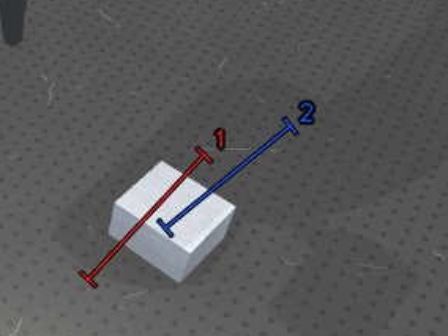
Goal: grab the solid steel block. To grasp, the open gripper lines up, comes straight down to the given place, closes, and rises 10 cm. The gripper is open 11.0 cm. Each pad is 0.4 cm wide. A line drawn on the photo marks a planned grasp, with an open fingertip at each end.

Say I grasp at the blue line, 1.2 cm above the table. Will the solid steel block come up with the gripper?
No
